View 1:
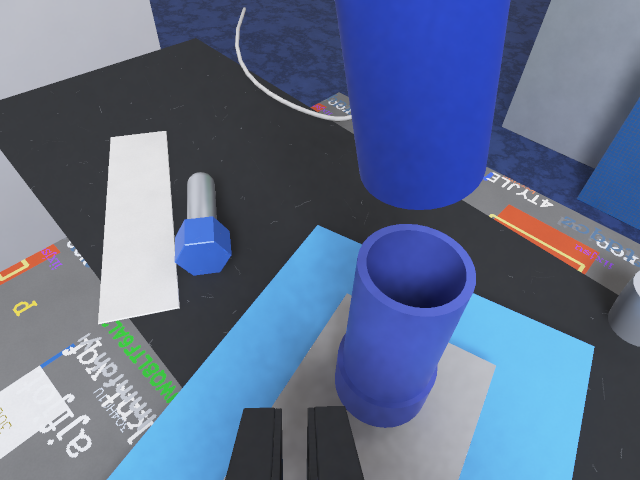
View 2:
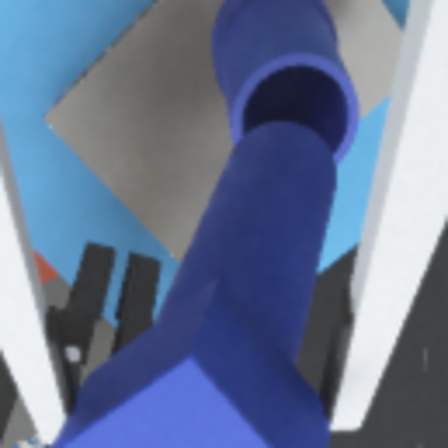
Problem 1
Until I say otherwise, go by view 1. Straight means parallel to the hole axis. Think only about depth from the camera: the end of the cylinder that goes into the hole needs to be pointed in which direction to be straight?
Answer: Toward the camera

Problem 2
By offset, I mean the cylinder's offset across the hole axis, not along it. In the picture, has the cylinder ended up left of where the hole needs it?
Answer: Yes

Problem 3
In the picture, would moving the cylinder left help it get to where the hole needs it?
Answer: No

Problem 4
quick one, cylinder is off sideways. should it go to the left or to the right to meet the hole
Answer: to the right

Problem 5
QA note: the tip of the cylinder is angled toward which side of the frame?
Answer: Right

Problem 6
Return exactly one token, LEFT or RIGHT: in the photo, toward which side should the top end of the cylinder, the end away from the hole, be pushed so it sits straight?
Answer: RIGHT

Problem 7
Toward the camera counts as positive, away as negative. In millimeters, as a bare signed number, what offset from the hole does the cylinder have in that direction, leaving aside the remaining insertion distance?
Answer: 4.8

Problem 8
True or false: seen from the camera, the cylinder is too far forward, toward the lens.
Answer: True
